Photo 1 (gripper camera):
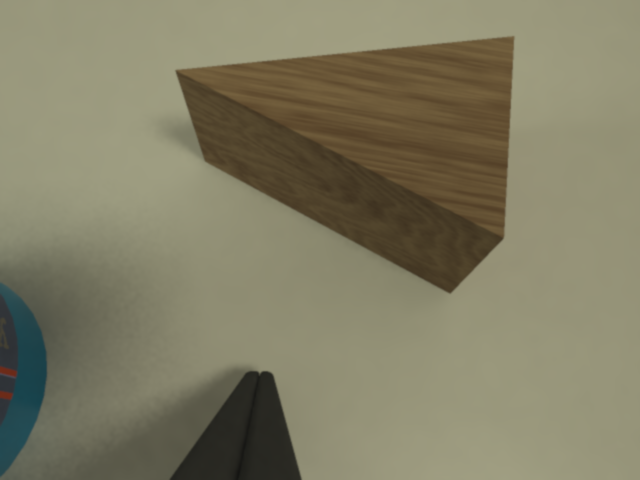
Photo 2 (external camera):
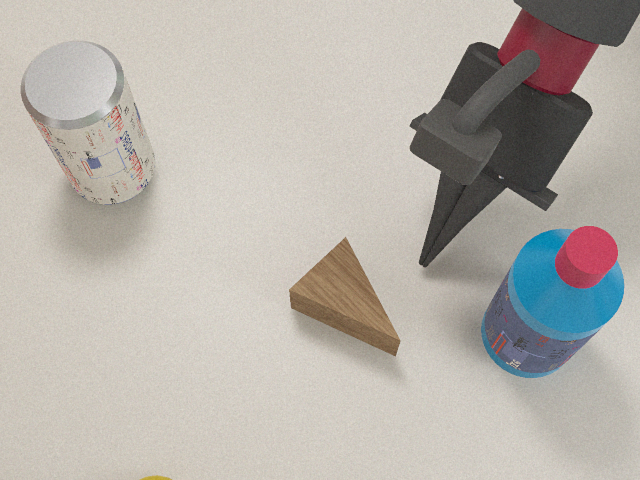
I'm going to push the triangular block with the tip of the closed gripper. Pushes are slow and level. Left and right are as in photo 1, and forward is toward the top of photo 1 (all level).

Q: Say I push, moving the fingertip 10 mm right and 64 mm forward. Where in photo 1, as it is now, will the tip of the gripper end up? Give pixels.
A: (305, 147)

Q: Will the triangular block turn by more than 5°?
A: Yes
